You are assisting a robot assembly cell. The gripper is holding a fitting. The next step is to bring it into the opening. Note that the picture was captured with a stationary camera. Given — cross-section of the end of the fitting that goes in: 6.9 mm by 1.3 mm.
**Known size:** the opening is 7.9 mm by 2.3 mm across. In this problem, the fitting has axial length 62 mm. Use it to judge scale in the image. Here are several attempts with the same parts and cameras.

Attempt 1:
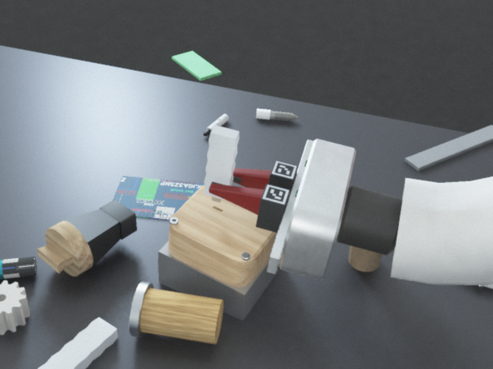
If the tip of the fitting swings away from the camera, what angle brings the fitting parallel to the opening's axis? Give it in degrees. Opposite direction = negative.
0
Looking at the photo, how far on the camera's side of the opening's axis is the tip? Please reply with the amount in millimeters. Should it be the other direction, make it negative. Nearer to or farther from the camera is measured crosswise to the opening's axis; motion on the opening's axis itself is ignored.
1.2
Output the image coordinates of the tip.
(216, 201)
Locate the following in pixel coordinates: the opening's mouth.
(217, 208)
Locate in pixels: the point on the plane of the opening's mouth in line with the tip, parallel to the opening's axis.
(215, 209)

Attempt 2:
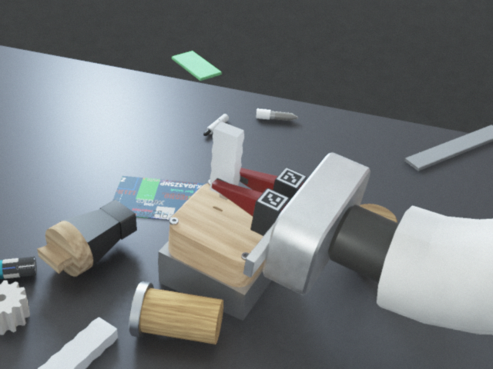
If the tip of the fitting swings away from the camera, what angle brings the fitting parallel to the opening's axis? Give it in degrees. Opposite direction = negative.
-1
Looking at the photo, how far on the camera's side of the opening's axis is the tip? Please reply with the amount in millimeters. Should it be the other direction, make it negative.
1.5
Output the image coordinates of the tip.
(223, 198)
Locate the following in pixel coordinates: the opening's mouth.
(217, 208)
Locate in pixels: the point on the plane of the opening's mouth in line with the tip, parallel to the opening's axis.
(221, 210)

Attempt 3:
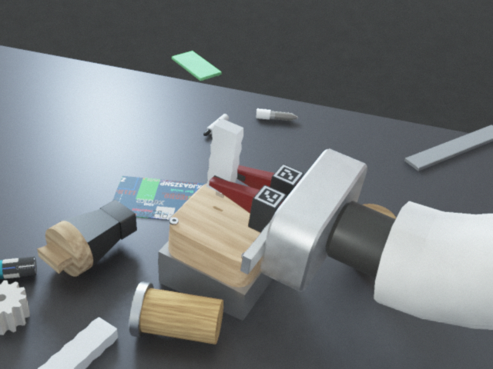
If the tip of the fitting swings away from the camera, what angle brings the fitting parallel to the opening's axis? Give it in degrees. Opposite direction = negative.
0
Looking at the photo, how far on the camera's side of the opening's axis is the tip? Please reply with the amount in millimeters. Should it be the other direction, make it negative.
0.0
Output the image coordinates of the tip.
(219, 196)
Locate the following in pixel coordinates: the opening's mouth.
(217, 208)
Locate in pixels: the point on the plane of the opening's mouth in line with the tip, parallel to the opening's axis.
(217, 208)
